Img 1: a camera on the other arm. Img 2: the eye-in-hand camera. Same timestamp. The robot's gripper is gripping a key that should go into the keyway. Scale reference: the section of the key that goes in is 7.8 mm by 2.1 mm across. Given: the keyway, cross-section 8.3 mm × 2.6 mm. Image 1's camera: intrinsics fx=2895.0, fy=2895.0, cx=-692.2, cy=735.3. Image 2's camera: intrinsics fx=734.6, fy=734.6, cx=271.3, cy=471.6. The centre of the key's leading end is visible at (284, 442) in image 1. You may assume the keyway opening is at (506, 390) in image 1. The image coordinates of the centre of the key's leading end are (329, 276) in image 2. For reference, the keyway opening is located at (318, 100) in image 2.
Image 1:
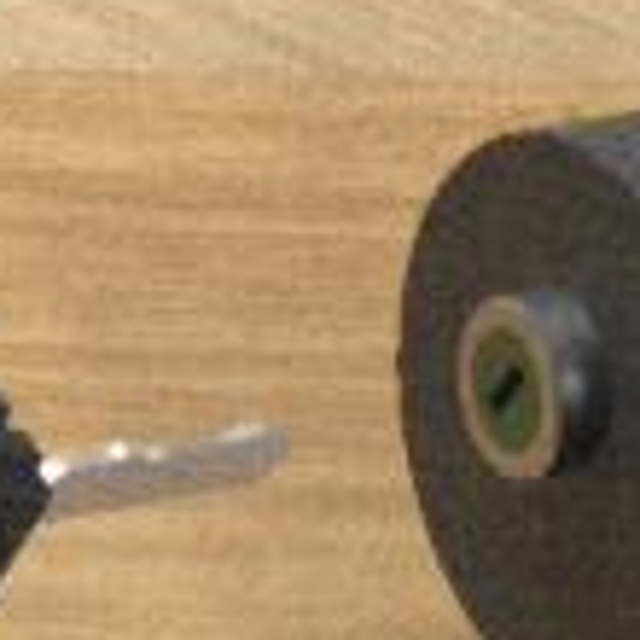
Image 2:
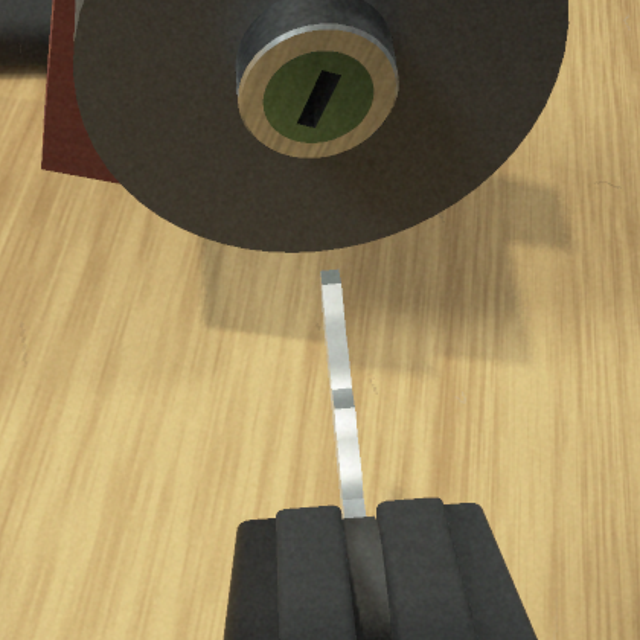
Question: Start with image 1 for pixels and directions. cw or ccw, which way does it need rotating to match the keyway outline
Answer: cw

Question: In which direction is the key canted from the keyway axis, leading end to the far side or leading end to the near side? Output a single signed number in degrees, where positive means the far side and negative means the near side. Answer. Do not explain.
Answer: -1

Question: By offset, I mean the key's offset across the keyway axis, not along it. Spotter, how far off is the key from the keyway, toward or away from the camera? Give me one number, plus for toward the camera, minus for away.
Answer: -2.0 mm

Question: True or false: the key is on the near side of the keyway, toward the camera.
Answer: False

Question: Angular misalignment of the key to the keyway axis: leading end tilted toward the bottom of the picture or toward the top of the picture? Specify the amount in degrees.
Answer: 0°

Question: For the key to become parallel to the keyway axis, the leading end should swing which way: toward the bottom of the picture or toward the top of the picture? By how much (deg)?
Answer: 0°

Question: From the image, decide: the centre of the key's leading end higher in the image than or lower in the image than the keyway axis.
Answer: Lower
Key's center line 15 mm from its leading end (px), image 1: (151, 468)
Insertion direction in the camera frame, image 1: [0.98, -0.19, 0.10]
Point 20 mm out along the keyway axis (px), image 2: (333, 231)
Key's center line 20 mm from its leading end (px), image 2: (345, 435)
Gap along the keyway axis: 24.5 mm
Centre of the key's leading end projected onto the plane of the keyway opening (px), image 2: (311, 113)
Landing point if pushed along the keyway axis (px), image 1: (498, 400)
